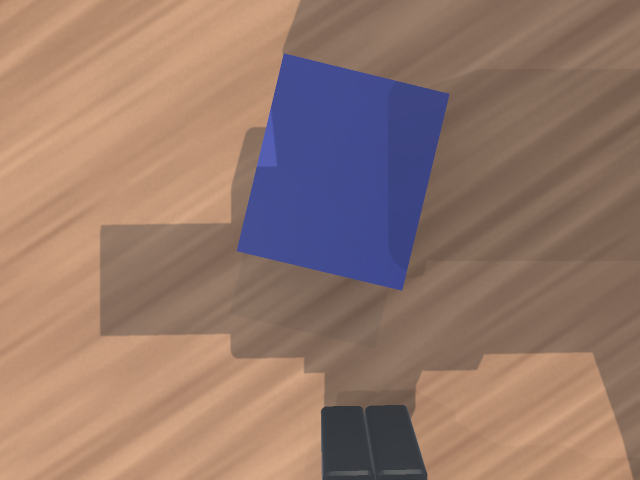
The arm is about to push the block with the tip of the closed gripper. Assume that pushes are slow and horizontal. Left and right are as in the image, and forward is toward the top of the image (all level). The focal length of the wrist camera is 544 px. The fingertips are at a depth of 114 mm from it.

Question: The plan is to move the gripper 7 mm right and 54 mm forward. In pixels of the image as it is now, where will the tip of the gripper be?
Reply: (396, 177)

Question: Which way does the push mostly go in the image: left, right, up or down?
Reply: up

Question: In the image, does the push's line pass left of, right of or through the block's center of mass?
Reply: Right of it

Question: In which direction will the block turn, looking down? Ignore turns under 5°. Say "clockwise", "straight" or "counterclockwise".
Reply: counterclockwise

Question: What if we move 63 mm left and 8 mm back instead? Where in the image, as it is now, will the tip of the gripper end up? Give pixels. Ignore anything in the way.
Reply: (61, 472)

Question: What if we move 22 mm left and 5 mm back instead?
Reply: (257, 457)
